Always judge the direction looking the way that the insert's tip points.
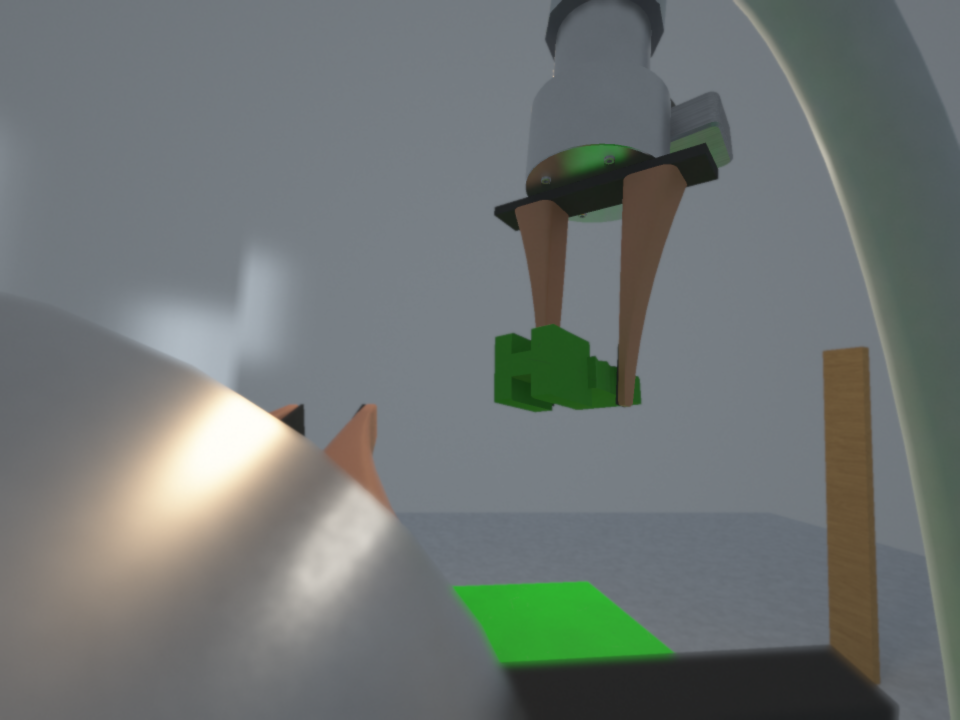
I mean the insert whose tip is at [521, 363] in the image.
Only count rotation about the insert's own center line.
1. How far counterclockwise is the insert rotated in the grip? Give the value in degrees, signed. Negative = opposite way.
-6
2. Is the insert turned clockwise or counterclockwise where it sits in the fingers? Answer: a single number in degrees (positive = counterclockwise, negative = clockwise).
-6
